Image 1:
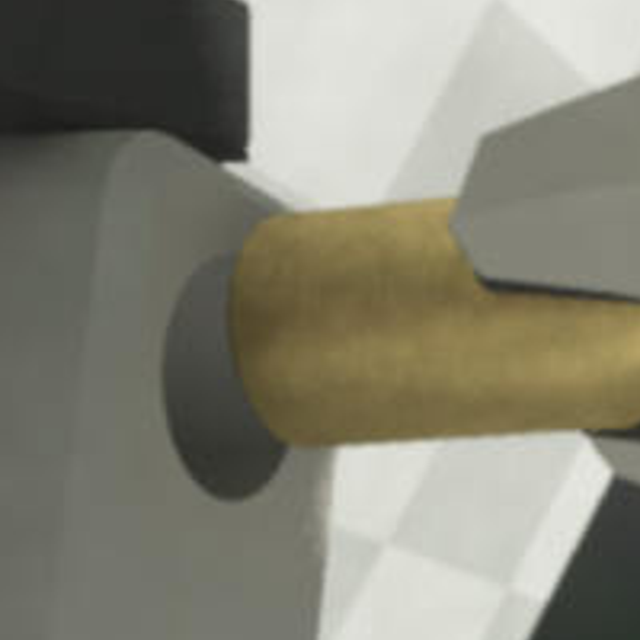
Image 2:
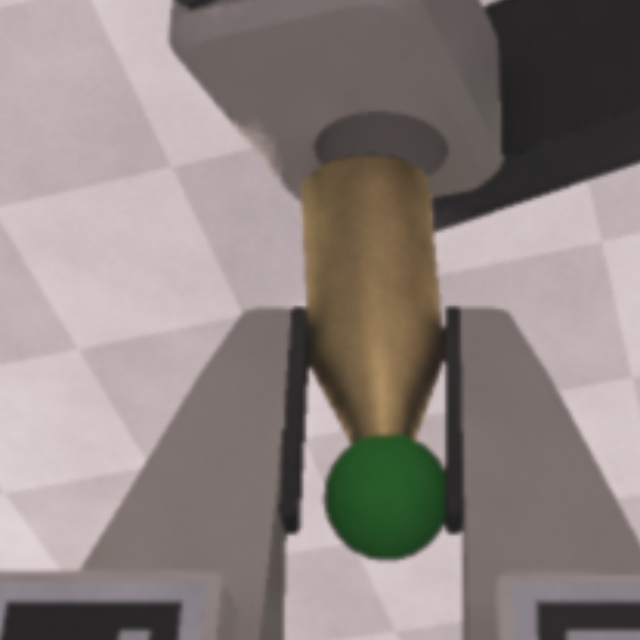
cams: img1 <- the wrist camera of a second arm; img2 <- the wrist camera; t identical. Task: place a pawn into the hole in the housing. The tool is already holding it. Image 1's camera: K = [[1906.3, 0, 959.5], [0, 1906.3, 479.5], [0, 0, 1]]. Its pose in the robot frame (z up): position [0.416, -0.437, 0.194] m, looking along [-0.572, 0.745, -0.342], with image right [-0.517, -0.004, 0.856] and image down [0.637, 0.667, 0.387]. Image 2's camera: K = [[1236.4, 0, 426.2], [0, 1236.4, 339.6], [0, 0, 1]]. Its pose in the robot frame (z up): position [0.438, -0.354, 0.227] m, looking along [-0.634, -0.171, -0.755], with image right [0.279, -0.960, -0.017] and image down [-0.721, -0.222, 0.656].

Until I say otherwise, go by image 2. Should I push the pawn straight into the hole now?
Not yet. Tilt the pawn's back end 4.8 deg to the left and 2.1 deg nearer to the camera, pivoting on its leading end. Move the pawn 1.5 mm to the right and 4.0 mm nearer to the camera. Then guide it straight in.
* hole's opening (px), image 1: [235, 378]
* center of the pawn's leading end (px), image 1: [293, 332]
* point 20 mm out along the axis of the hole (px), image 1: [600, 382]
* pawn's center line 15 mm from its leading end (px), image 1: [551, 310]
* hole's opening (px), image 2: [381, 150]
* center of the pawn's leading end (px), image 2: [365, 184]
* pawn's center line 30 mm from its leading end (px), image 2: [386, 479]
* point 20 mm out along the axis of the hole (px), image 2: [377, 340]
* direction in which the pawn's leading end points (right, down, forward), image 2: [-0.08, -0.92, 0.38]
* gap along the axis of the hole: 1.3 mm
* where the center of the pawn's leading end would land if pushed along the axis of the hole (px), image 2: [365, 173]
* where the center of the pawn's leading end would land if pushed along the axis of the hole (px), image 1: [270, 332]
